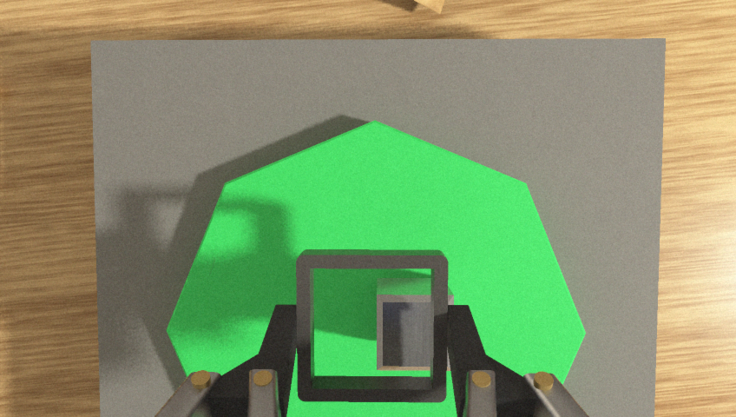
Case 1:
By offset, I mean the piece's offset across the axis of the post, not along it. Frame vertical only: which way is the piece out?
Toward the top
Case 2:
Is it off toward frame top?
Yes
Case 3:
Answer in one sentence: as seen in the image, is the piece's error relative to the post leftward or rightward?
Its error is leftward.
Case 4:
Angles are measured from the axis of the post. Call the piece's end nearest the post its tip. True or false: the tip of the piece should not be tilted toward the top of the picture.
True
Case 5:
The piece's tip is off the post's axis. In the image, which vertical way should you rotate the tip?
Down
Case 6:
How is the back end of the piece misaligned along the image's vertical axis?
Tilted down
